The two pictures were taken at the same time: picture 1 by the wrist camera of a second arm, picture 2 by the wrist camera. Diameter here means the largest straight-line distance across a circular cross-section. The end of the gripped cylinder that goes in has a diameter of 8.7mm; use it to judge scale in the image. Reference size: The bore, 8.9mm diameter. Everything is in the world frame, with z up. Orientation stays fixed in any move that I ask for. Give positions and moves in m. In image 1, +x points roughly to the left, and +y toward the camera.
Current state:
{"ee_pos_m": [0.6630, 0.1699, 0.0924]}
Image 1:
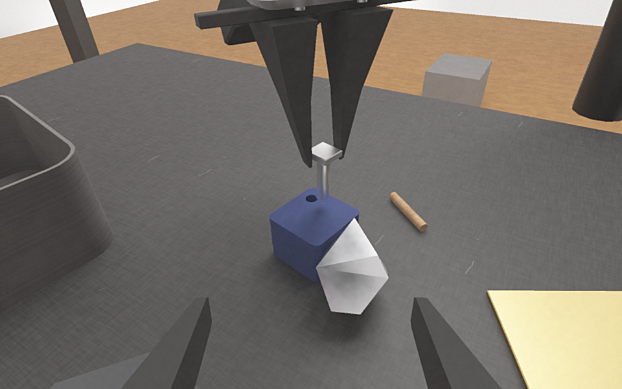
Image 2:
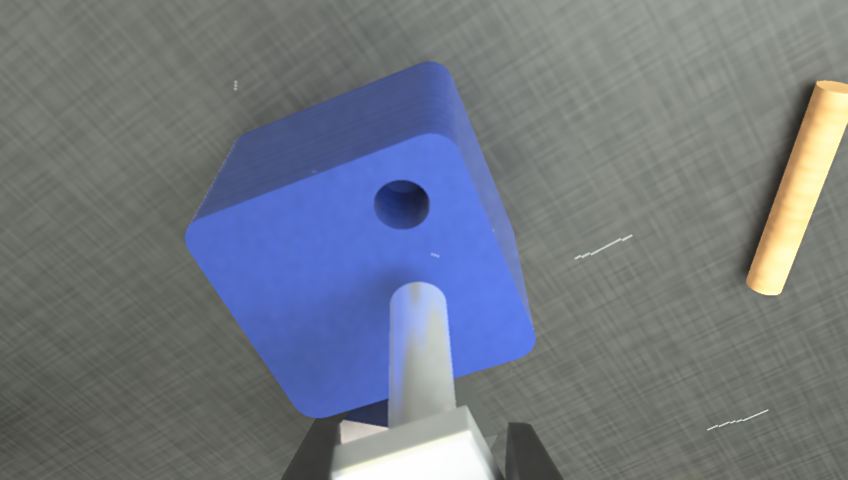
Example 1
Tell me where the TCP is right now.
[0.6630, 0.1699, 0.0924]

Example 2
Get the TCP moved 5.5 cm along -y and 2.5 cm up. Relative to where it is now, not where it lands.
[0.0000, -0.0550, 0.0250]

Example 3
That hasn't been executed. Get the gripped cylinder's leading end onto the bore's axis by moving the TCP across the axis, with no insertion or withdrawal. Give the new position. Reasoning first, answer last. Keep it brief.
Now at [0.6630, 0.1699, 0.0924]
Move by [0.0073, -0.0104, 0.0000]
x: 0.6630 + 0.0073 = 0.6703
y: 0.1699 - 0.0104 = 0.1595
z: 0.0924 + 0.0000 = 0.0924
Answer: [0.6703, 0.1595, 0.0924]
